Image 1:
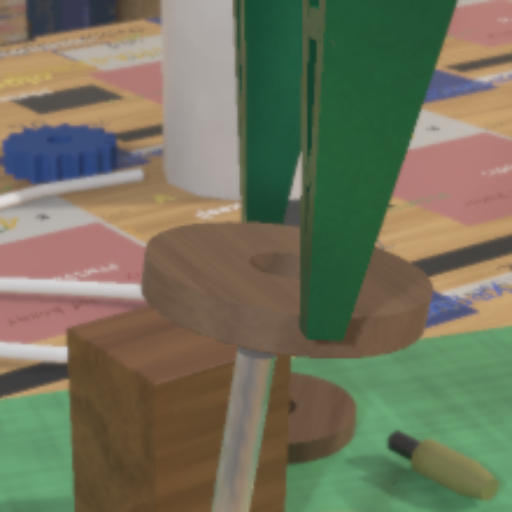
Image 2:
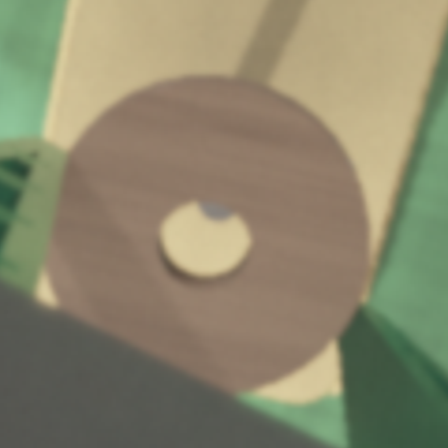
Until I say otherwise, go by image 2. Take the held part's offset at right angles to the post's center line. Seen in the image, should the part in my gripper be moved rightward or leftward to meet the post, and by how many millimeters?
Rightward, 1 mm
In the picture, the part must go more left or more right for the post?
More right
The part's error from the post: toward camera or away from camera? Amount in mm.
Away from camera, 2 mm.
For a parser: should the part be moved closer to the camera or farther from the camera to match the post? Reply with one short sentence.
It should be moved closer to the camera.
